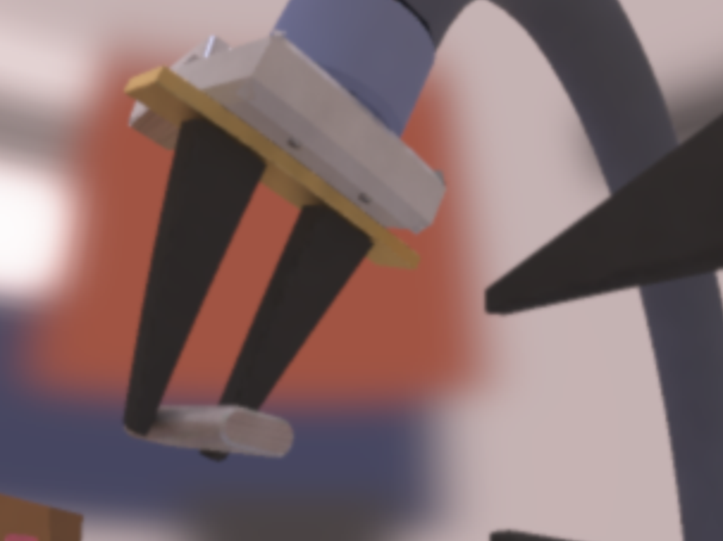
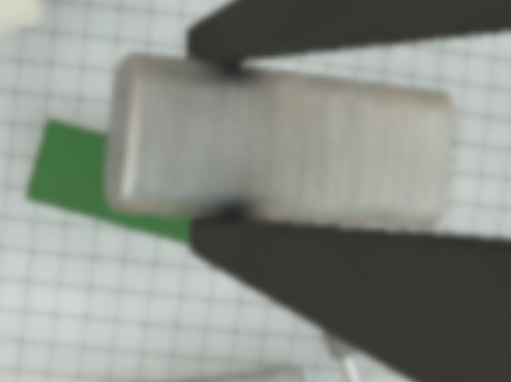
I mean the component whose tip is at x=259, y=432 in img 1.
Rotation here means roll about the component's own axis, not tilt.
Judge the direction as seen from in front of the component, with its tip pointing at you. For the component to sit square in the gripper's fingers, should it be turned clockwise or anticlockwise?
clockwise

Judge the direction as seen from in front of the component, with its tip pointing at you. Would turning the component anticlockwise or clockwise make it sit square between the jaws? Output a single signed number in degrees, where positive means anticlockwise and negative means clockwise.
-5.1

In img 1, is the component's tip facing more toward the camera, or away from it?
toward

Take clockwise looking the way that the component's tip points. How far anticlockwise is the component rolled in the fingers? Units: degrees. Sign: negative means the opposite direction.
-5.1
